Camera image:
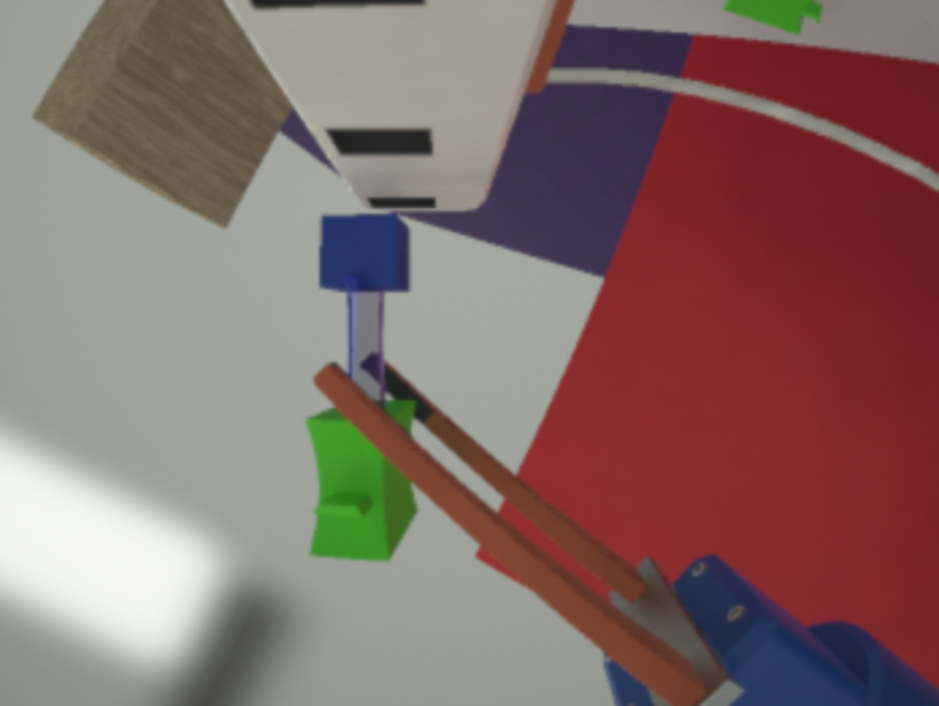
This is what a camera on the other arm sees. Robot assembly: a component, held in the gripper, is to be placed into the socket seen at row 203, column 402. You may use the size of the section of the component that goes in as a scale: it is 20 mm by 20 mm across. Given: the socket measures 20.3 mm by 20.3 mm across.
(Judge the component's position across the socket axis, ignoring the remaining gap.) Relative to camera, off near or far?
Near
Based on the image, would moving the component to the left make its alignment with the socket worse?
Yes
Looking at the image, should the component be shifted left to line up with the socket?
No
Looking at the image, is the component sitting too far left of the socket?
Yes
